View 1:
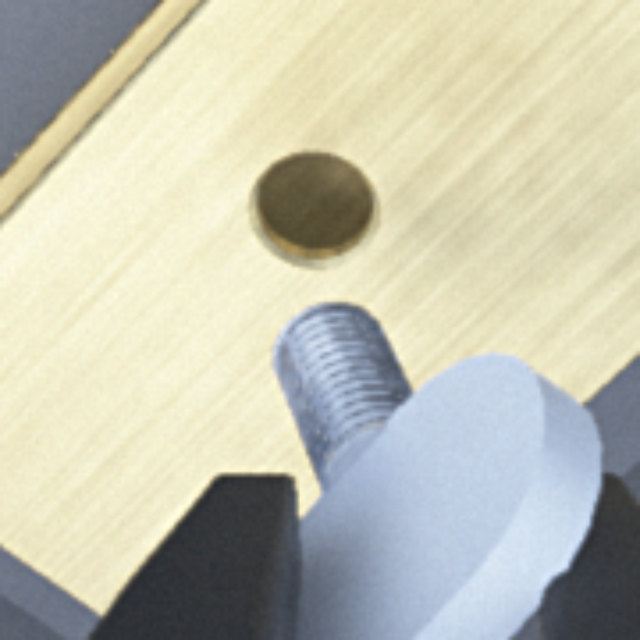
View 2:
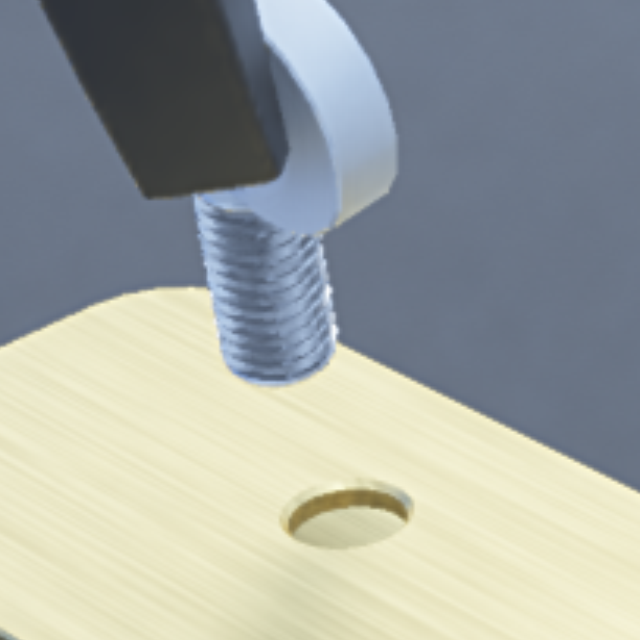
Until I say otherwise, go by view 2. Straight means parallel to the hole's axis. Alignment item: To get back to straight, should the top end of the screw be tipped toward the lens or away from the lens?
The top end should be tipped 15° away from the lens.
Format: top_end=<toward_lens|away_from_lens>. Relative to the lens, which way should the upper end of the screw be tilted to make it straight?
top_end=away_from_lens
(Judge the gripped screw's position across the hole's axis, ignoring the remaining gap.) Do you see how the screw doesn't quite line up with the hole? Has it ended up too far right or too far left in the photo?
It's ended up too far left.
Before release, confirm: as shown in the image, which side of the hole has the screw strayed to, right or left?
Left
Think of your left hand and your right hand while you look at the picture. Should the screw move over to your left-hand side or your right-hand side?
It should move over to the right-hand side.
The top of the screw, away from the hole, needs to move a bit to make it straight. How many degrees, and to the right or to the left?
2° to the right
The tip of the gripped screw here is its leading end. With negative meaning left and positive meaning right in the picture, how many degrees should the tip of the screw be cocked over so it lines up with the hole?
-2°
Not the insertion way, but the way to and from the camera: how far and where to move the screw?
1 mm farther from the camera
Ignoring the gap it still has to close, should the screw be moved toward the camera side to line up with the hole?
No
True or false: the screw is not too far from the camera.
True
